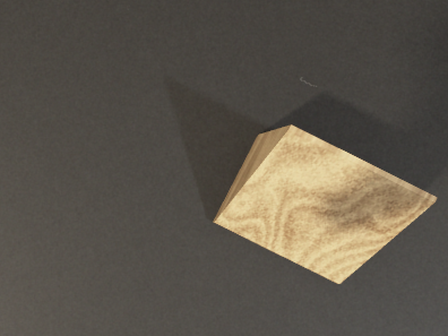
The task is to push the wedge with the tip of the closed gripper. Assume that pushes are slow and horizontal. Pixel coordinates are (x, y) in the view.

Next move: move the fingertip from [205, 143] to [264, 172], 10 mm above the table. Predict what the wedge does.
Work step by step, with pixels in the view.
In the view, it goes mostly right.
The center of mass is at [317, 197]. Projected to the push's height, it's at [312, 196].
The push's line passes through the center of mass.
Pushing right, through the center of mass, slides it with almost no turn.
Answer: It slides along with almost no turn.
